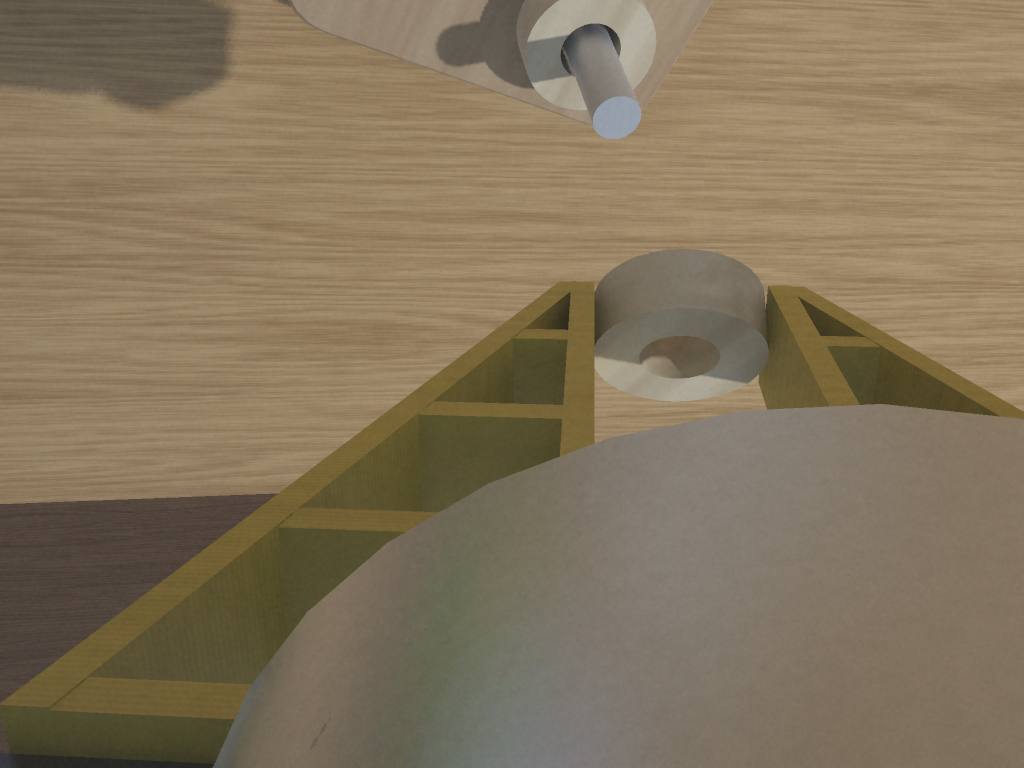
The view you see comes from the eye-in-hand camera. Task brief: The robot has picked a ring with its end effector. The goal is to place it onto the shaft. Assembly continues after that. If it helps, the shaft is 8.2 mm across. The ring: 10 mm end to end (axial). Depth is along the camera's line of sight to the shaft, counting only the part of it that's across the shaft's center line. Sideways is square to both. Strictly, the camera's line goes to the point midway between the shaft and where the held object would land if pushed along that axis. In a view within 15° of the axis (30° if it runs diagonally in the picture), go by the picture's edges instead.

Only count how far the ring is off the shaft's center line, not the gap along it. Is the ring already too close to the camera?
No
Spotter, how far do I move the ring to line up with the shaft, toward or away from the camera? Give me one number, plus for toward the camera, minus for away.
+3.1 mm
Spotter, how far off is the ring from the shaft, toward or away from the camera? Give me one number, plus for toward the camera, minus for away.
-3.1 mm
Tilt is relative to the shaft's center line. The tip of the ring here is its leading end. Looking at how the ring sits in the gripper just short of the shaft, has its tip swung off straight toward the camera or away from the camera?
Its tip has swung 7° toward the camera.
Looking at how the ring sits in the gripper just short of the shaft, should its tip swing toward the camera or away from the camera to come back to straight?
Its tip should swing 7° away from the camera.
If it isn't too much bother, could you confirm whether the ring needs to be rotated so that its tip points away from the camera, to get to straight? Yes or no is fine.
Yes
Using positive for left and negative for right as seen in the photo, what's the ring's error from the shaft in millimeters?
+1.4 mm
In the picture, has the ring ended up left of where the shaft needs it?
Yes
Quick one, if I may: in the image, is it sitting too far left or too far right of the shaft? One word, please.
left
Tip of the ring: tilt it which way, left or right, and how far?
16° to the left
